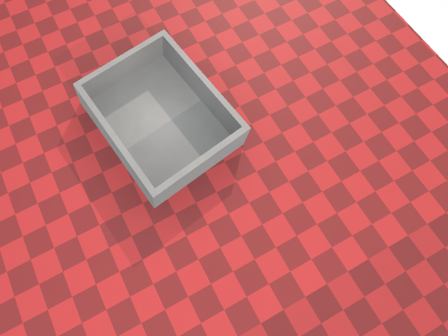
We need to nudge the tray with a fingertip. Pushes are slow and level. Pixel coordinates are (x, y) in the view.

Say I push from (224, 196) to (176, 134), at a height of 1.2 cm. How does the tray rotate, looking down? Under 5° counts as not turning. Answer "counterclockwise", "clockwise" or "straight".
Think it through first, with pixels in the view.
In the view, it goes mostly up.
The center of mass is at (159, 117).
The push's line passes through the center of mass.
Pushing up, through the center of mass, slides it with almost no turn.
Answer: straight
